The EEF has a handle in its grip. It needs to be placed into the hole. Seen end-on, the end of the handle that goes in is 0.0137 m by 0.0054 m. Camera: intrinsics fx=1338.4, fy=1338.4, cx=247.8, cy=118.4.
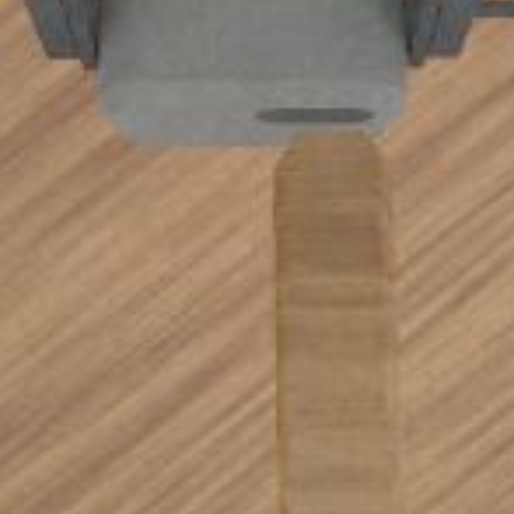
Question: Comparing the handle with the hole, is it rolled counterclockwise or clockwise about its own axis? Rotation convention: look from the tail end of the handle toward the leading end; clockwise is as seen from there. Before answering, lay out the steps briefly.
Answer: Across its leading end, its midline runs from (295, 135) to (365, 131)
Matched to the hole, that would run from (295, 134) to (365, 133)
So it's rolled about 11° counterclockwise
=> Counterclockwise
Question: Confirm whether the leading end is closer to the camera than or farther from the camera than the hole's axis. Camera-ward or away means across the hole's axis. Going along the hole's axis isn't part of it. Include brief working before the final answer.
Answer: Leading end at (330, 133), hole at (314, 116)
Gap along the axis ≈ 4.9 mm
Pushed straight in, it lands at (329, 93)
Its miss has a component of 22.8 px closer to the camera
Scale that way ≈ 2.38 px/mm
Offset = 22.8 / 2.38 = 9.6 mm
=> Closer
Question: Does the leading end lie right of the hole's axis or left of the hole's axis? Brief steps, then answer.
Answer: Leading end at (330, 133), hole at (314, 116)
Gap along the axis ≈ 4.9 mm
Pushed straight in, it lands at (329, 93)
Its miss has a component of 15.3 px right
Scale that way ≈ 8.31 px/mm
Offset = 15.3 / 8.31 = 1.8 mm
=> Right
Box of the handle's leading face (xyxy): [295, 128, 365, 138]
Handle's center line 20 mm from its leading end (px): (335, 306)
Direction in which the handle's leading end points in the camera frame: [-0.01, -0.96, 0.27]
